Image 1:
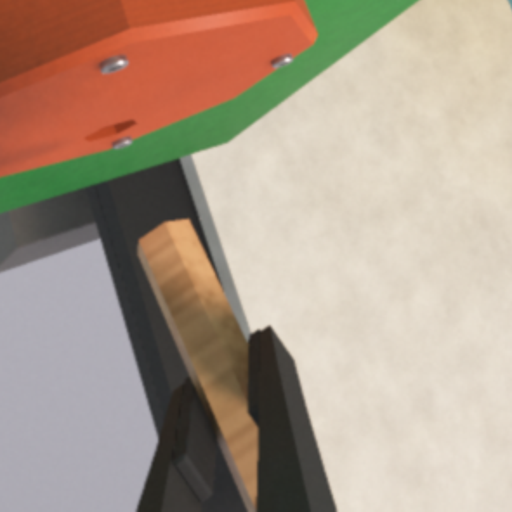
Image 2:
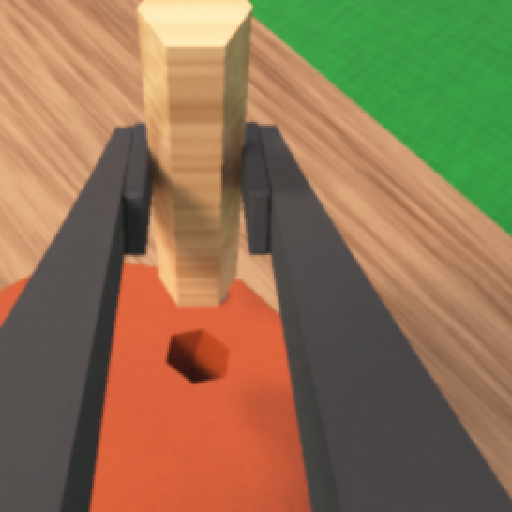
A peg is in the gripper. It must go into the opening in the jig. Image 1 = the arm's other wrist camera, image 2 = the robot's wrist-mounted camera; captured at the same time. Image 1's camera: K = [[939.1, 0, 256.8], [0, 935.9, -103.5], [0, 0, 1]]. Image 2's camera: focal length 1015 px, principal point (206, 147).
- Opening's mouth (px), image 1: (111, 130)
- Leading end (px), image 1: (163, 236)
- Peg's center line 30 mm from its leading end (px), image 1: (235, 396)
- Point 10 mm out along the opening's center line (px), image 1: (126, 180)
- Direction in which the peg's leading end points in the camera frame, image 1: [-0.46, -0.66, 0.59]
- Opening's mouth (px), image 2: (198, 355)
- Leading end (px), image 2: (197, 275)
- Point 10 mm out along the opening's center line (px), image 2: (210, 316)
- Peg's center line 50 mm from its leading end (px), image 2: (195, 58)
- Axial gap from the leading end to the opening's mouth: 0.022 m
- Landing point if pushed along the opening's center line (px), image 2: (170, 369)
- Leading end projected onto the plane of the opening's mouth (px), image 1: (126, 120)
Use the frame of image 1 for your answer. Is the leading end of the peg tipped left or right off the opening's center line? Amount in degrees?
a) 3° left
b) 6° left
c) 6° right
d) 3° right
b
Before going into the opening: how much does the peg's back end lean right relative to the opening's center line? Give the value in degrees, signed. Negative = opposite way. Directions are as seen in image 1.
+6
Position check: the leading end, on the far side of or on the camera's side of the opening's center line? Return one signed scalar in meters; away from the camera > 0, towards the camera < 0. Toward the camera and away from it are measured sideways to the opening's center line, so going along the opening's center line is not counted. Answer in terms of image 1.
-0.005
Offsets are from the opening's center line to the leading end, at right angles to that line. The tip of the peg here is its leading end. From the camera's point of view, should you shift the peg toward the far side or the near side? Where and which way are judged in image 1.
The far side
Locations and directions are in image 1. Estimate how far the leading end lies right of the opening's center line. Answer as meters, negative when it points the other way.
+0.003
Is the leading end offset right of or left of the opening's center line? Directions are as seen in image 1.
Right
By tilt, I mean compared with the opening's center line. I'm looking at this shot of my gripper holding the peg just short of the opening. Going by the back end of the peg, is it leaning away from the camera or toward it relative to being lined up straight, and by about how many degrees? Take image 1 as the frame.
Toward the camera, 18°
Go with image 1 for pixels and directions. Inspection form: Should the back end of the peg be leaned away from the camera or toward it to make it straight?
The back end should be leaned 18° away from the camera.
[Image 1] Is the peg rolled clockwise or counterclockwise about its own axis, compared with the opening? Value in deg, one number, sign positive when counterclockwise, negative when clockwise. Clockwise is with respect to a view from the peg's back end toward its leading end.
-19
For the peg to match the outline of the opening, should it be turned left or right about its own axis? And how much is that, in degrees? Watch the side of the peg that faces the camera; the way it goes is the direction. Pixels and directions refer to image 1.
Left, 19°
